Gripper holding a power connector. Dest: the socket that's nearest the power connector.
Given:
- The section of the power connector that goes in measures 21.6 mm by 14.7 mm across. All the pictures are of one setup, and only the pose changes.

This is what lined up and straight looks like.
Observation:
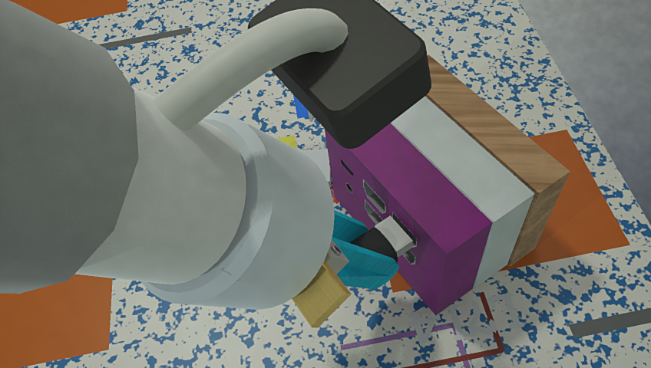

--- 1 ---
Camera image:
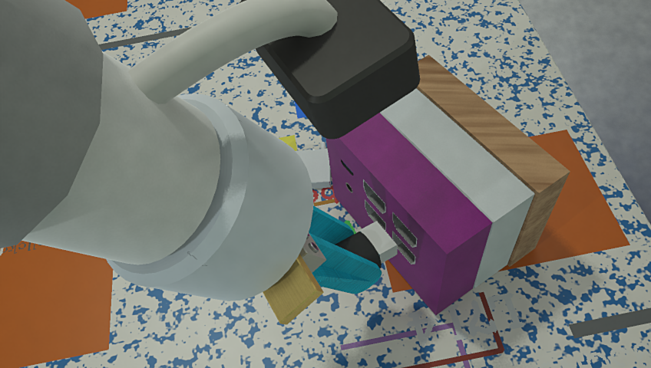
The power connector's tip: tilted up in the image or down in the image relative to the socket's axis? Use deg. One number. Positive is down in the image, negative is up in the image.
5
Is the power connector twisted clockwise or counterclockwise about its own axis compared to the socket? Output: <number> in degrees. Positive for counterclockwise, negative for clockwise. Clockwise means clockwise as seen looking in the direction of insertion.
8
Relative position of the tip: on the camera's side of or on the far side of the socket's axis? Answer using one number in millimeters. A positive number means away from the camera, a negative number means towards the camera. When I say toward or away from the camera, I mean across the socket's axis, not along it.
-5.0
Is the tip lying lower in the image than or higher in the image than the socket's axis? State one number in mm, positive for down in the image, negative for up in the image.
-1.5
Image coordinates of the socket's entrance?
[404, 231]

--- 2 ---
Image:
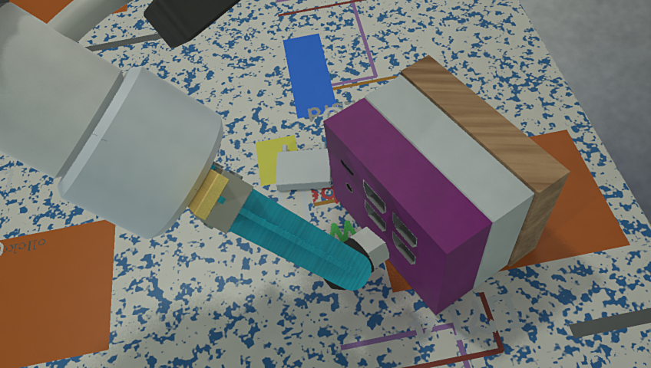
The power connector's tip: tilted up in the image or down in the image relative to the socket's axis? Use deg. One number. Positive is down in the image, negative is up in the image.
1
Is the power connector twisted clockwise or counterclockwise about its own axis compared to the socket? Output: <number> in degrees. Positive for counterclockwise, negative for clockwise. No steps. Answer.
26
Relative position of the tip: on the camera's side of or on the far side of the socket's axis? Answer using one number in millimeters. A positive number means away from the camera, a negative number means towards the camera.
-5.1
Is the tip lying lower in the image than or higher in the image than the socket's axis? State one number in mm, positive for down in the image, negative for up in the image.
-2.6
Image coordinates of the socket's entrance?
[404, 231]

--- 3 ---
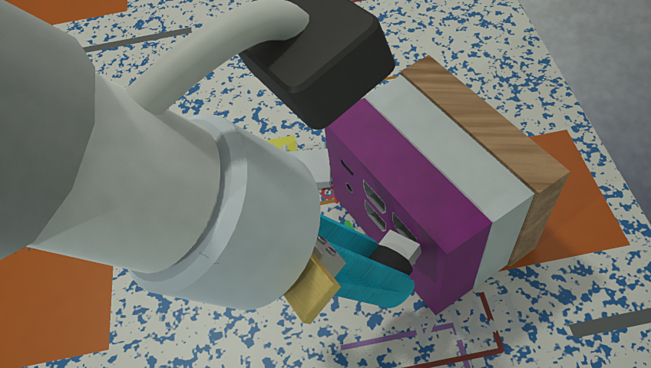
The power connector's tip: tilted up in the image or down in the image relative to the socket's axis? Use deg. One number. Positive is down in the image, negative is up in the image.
-17
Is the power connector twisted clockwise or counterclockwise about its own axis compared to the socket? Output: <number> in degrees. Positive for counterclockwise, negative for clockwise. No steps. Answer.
10
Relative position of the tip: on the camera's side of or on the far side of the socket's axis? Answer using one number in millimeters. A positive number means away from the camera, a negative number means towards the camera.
-1.0
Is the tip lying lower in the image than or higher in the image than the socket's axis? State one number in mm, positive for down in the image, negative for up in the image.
6.6
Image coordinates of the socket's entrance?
[404, 231]
